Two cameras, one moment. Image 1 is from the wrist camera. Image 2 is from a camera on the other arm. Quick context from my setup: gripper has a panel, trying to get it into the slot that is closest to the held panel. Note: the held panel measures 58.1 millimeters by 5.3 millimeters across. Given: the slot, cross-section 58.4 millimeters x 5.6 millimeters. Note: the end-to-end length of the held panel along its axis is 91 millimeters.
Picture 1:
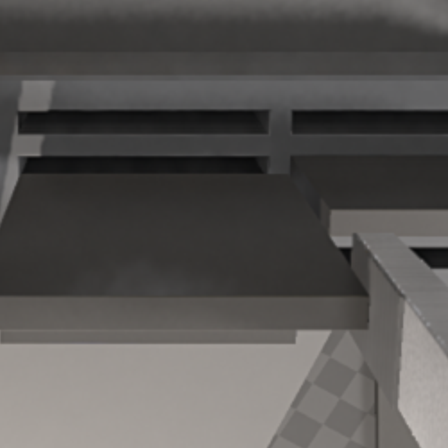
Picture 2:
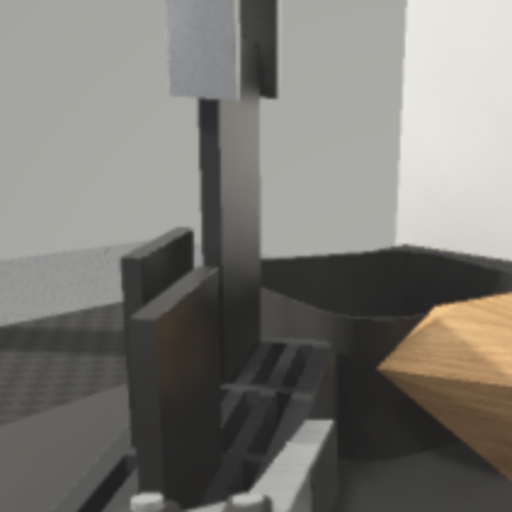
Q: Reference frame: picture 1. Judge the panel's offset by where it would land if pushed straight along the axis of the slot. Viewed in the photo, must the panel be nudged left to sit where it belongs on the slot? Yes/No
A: Yes

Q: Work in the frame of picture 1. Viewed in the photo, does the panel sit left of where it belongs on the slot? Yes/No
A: No

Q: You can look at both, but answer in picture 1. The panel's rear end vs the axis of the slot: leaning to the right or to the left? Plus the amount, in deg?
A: 0°

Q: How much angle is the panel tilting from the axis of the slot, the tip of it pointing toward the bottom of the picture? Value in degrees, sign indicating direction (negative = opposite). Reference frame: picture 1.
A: 0
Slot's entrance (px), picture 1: [143, 168]
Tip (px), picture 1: [153, 185]
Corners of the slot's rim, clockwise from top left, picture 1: [18, 156], [268, 156], [267, 180], [18, 180]
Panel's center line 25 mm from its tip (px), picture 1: [157, 211]
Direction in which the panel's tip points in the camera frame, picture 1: [0.00, -0.26, 0.97]
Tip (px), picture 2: [236, 356]
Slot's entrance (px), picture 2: [237, 417]
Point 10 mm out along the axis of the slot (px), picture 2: [236, 388]
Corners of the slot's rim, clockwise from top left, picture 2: [245, 389], [261, 390], [227, 452], [207, 451]
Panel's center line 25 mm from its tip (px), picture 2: [234, 275]
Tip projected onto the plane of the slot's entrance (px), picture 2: [237, 419]
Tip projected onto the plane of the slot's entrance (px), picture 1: [151, 166]
